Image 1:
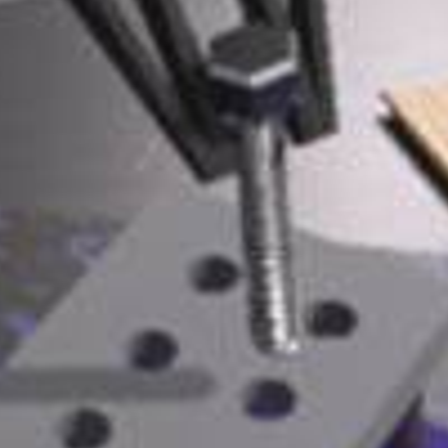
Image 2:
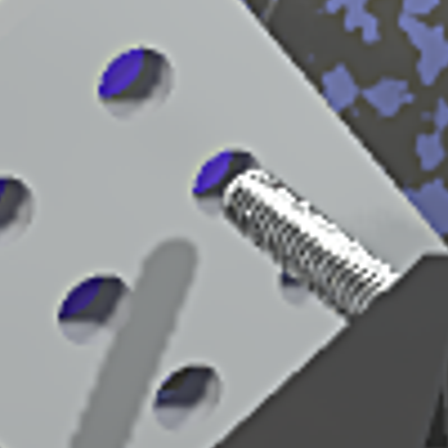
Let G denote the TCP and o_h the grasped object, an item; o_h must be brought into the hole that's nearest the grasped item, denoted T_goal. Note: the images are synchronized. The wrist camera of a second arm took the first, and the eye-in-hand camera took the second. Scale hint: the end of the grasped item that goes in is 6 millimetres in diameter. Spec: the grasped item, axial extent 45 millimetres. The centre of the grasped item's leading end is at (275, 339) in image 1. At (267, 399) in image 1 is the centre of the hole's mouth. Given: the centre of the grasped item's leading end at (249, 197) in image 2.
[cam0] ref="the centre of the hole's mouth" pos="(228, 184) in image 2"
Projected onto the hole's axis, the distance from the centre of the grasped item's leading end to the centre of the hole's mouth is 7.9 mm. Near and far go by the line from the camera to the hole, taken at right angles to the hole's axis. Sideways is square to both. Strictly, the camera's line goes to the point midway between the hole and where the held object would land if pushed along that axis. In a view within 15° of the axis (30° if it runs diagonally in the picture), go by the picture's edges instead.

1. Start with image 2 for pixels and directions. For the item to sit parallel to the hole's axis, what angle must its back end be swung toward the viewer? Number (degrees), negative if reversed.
1.6
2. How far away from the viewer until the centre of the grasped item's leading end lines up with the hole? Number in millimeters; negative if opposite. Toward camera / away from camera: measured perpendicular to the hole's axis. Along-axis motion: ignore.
3
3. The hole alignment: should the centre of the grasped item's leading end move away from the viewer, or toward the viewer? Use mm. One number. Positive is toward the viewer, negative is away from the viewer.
-3
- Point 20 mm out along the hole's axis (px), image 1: (262, 281)
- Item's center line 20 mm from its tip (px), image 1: (265, 219)
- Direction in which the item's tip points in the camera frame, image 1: [0.16, 0.74, 0.65]
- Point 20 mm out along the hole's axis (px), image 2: (327, 260)
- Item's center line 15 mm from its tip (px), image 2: (327, 261)
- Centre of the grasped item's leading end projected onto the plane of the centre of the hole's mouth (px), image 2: (211, 168)
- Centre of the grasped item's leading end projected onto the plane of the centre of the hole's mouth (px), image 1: (277, 384)
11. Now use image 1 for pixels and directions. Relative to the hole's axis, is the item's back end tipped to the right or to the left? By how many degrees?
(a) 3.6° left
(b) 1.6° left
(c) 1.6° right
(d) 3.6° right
b
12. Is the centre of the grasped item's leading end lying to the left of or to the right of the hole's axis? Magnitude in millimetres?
1 mm right
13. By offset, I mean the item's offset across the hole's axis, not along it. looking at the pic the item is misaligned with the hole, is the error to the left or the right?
to the right
